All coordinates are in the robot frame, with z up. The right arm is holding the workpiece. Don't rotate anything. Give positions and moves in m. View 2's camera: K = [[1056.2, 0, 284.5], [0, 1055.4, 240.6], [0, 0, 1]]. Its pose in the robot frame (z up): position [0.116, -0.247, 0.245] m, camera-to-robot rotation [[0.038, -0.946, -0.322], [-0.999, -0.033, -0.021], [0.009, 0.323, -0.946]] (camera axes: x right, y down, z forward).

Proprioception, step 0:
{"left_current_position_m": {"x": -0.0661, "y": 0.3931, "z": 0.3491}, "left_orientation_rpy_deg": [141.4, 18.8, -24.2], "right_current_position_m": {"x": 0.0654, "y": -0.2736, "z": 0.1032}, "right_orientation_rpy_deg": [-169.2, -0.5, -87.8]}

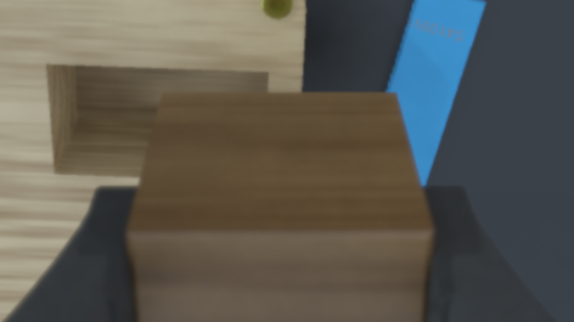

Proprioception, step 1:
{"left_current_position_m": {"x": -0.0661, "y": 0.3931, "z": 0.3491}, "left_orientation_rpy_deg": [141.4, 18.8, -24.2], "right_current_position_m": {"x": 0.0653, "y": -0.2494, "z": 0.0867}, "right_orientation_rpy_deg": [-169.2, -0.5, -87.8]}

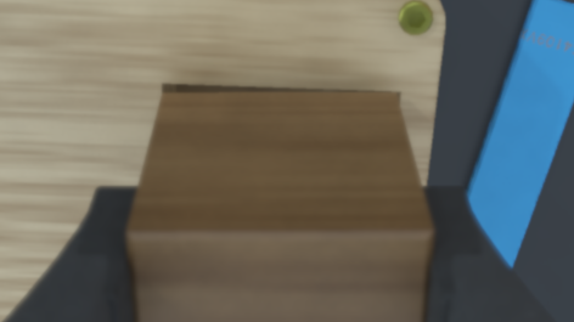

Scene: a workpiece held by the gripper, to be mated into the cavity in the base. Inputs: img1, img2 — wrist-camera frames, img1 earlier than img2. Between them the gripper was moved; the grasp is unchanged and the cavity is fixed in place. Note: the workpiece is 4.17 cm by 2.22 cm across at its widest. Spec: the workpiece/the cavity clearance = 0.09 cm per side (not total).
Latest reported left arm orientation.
[141.4, 18.8, -24.2]
